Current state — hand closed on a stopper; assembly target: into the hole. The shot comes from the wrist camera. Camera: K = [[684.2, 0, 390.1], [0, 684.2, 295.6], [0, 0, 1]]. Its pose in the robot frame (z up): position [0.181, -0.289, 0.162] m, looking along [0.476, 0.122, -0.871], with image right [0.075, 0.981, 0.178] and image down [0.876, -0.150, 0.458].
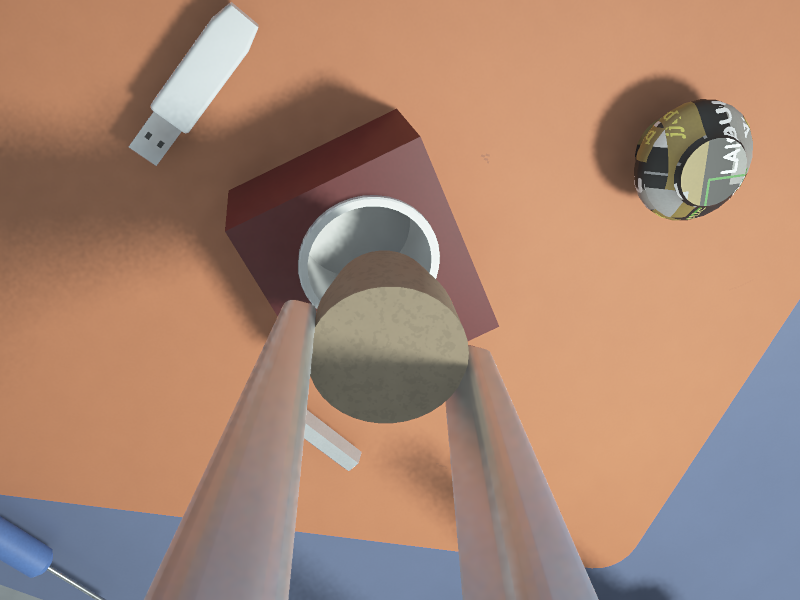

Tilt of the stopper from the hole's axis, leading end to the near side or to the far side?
far side
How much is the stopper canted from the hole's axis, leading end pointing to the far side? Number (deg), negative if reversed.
2.4
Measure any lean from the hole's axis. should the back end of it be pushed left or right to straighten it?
right
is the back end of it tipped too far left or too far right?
left
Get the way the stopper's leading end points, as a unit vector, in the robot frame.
[0.01, 0.13, -0.99]
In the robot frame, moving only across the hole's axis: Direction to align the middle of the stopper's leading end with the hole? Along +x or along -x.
-x
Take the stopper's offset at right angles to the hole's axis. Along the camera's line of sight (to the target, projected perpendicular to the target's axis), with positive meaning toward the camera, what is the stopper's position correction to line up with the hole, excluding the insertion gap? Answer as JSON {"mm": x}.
{"mm": 2.5}
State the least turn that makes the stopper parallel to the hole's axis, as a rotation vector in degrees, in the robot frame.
[-7, 1, 0]
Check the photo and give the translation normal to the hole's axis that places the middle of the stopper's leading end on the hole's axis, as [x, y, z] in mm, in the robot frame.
[-2.4, -0.8, 0.0]
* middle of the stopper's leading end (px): [382, 296]
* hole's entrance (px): [370, 265]
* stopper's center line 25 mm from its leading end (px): [387, 352]
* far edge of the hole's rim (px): [388, 316]
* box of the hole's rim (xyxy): [307, 206, 431, 319]
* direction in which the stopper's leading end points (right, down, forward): [-0.05, -0.46, 0.89]
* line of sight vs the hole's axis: 26.5°
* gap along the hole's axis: 13.2 mm
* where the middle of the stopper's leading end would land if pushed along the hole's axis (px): [374, 273]
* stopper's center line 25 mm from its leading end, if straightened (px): [403, 351]
